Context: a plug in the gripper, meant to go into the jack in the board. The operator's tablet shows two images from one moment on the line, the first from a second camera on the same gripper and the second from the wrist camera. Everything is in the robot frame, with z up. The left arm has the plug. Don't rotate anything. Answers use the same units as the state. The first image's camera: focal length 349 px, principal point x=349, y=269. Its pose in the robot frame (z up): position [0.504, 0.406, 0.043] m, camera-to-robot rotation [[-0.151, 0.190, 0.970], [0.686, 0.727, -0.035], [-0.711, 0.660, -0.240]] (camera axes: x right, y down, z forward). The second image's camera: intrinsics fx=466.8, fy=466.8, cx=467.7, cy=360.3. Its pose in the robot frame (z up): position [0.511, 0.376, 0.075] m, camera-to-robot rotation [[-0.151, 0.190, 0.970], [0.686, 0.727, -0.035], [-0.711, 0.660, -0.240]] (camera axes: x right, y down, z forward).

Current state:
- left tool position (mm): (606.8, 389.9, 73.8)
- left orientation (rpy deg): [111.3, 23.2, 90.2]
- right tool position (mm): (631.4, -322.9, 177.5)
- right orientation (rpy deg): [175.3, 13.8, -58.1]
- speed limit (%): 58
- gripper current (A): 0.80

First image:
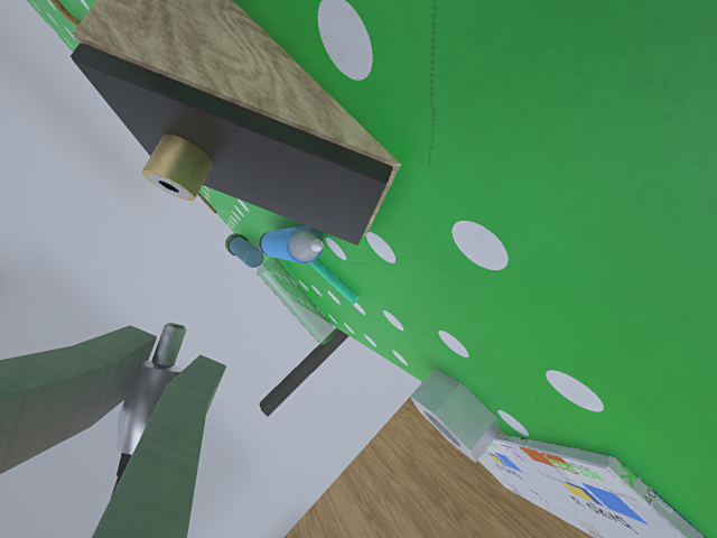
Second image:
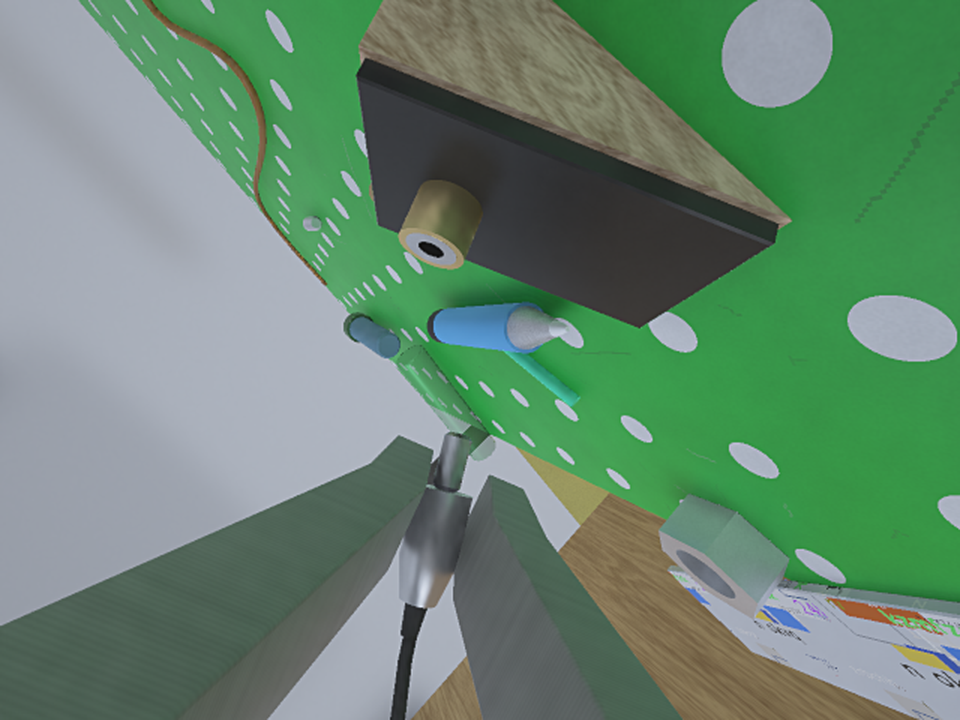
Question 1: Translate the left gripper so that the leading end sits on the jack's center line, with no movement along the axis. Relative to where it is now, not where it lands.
(0.6, -17.5, 8.3)
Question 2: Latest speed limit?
58%
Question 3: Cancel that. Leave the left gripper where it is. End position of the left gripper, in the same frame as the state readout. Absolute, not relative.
(606.8, 389.9, 73.8)
